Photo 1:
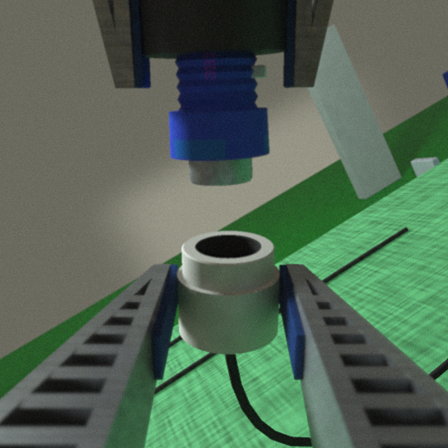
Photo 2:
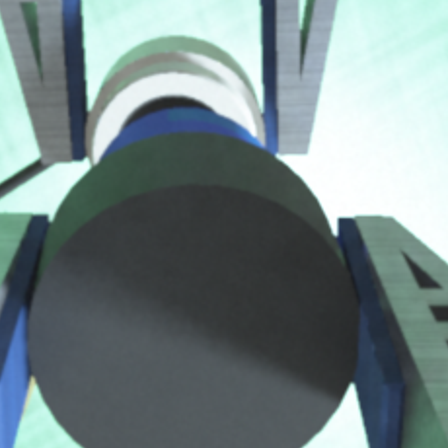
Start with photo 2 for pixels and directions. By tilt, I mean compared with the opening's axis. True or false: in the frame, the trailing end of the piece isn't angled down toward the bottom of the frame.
False

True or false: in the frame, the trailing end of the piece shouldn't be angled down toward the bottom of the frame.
True

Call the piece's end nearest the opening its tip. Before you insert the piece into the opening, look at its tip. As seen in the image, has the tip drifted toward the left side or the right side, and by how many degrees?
The left side, 2.2 degrees

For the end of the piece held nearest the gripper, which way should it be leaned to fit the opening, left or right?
left

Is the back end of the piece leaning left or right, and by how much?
Right, 2.2°

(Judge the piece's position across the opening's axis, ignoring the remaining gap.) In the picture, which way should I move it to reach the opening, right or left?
left

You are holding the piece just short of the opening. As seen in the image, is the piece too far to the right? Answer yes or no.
Yes
